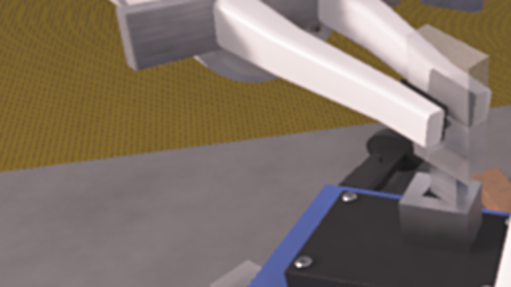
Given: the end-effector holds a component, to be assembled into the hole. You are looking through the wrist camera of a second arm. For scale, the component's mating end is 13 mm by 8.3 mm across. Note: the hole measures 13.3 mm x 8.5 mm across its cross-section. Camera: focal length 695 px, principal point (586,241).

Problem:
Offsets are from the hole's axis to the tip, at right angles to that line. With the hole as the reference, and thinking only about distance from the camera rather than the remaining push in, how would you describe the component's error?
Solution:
Closer to the camera than the target
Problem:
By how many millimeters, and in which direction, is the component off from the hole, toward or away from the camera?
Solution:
3.2 mm toward the camera
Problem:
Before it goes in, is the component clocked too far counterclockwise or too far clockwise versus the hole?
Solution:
clockwise
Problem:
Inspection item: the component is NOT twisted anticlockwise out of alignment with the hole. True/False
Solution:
True
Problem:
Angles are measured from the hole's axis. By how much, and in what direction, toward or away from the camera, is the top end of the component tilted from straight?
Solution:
8° toward the camera
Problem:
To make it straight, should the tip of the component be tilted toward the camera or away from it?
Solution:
The tip should be tilted 8° toward the camera.
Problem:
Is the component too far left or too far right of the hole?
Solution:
right
